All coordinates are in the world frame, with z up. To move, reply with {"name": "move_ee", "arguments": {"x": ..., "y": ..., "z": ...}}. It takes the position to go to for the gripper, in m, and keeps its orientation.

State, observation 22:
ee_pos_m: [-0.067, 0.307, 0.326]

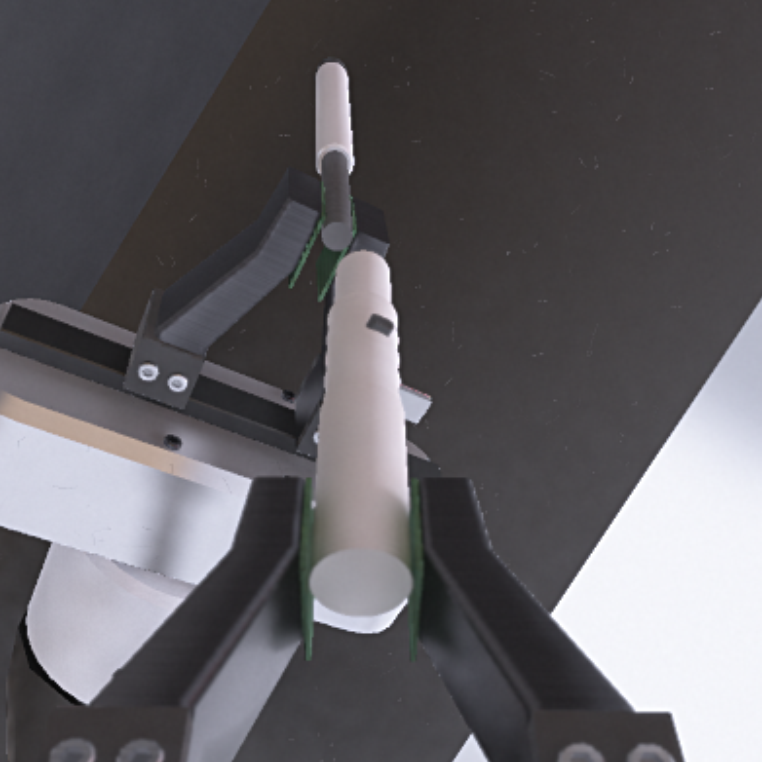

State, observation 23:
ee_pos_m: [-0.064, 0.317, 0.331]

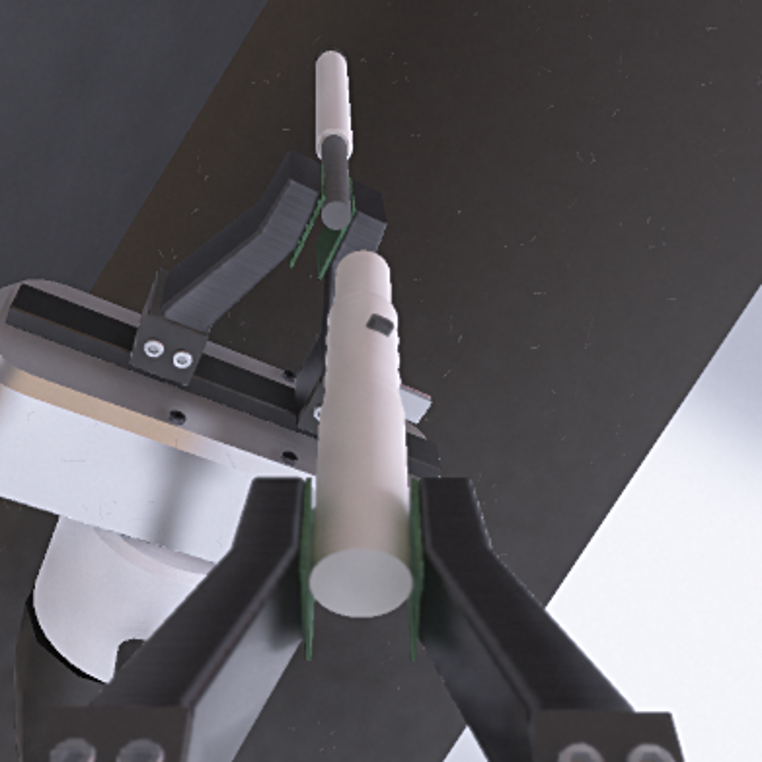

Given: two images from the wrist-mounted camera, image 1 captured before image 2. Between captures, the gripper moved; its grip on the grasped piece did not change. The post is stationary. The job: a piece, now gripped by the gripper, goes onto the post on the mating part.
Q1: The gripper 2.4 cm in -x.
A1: {"name": "move_ee", "arguments": {"x": -0.088, "y": 0.317, "z": 0.331}}
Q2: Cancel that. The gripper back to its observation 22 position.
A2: {"name": "move_ee", "arguments": {"x": -0.067, "y": 0.307, "z": 0.326}}
